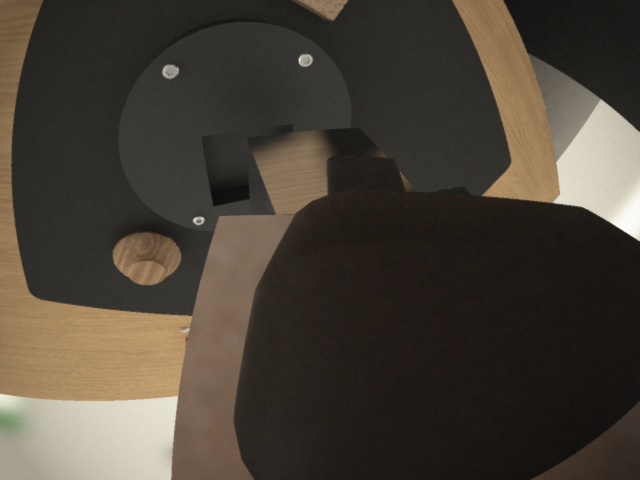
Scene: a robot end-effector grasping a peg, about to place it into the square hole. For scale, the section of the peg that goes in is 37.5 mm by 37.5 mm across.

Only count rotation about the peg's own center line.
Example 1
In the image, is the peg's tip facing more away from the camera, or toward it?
away
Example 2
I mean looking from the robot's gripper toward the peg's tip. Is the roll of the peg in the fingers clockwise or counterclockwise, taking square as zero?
clockwise
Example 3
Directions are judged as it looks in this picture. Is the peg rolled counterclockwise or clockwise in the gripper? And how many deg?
7 degrees clockwise
